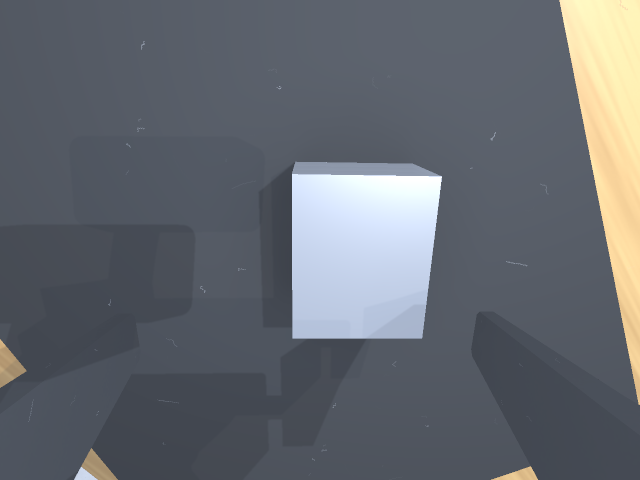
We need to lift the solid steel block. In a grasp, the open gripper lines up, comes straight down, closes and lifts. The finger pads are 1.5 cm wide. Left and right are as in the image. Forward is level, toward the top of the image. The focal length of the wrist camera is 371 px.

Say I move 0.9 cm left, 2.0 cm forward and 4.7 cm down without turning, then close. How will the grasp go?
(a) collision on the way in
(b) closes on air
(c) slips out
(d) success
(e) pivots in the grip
a

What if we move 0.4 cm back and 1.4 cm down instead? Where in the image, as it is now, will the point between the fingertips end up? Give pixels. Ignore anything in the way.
(308, 321)

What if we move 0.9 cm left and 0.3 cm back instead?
(278, 342)
